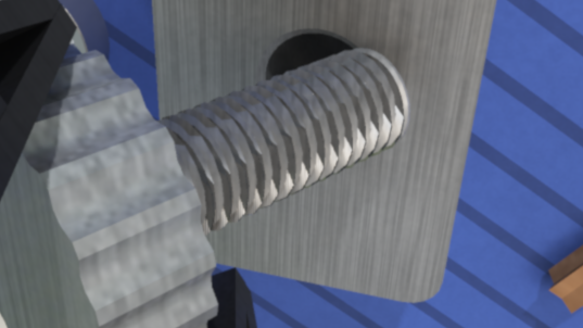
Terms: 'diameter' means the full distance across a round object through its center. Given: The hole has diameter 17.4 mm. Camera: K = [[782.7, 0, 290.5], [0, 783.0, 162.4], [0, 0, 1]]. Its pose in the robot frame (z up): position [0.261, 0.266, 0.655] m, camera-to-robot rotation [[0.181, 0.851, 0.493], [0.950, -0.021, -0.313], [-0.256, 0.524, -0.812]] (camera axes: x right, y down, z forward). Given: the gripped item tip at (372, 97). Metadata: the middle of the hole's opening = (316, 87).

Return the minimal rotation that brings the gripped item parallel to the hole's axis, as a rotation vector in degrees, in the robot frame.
[-33, 8, 0]
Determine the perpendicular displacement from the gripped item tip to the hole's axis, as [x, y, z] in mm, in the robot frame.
[0.0, -9.8, 0.0]
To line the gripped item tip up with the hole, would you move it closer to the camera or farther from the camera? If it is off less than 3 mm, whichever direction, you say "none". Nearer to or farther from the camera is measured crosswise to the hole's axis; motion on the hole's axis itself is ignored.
farther
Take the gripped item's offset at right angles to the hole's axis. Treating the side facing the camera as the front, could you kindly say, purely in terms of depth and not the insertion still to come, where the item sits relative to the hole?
In front of it
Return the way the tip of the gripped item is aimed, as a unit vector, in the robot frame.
[0.13, 0.54, -0.83]
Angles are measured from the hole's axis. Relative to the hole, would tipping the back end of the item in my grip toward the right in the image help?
Yes
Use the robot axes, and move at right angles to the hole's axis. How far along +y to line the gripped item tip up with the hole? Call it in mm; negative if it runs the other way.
-9.8
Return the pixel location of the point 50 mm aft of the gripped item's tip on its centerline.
(63, 228)
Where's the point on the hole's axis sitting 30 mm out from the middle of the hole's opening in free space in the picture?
(261, 194)
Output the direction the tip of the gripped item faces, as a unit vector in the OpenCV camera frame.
[0.75, -0.34, 0.57]
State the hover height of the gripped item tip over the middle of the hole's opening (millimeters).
4.5 mm
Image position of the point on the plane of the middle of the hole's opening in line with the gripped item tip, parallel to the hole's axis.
(377, 84)
